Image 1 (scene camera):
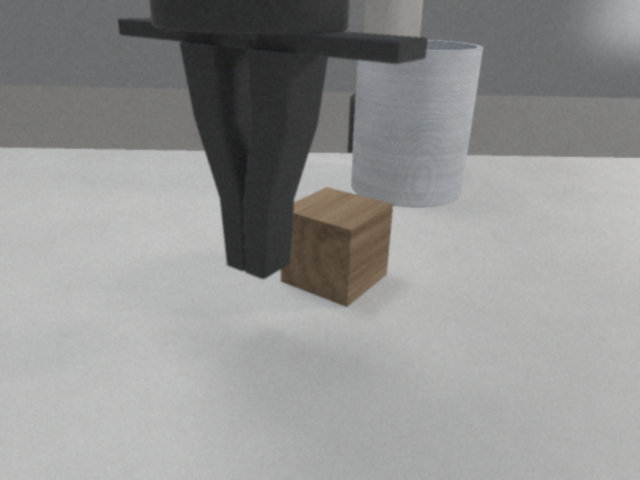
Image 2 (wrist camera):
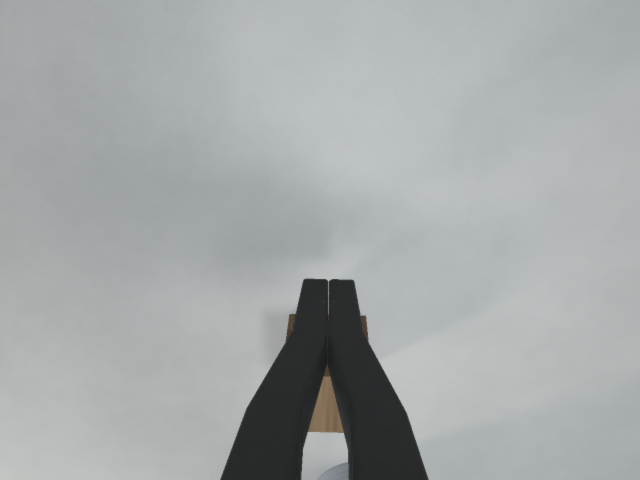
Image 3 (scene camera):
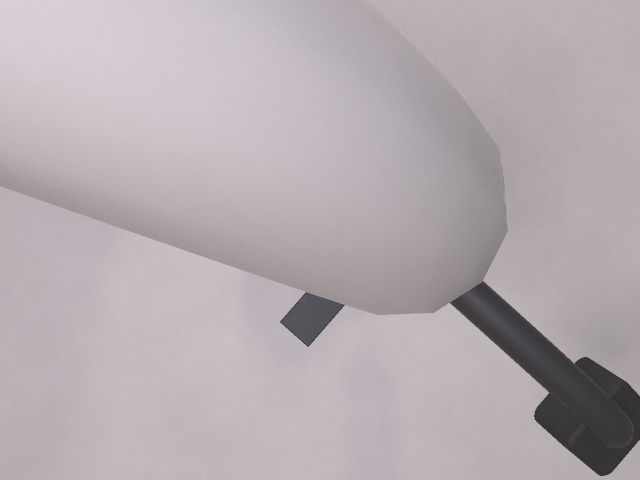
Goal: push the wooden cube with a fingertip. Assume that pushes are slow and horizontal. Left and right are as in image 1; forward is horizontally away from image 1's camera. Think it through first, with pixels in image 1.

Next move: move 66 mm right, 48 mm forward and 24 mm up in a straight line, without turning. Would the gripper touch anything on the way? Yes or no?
Path of the gripper's tip: [258, 263] to [408, 173]
Height above the table: 33 mm to 57 mm
Nothing is in the way.
Answer: No
